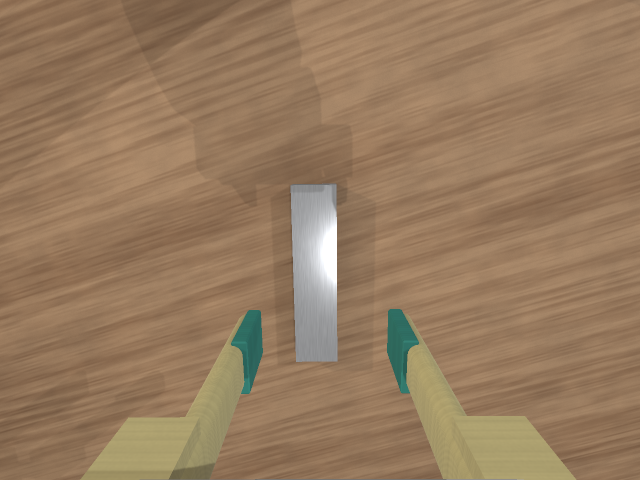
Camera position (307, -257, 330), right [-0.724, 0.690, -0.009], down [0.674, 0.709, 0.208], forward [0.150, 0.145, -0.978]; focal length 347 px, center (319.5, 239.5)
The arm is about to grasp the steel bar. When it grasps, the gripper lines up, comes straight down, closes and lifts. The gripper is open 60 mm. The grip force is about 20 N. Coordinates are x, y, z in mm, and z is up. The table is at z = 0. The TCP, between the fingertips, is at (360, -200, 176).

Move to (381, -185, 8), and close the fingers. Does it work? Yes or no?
Yes
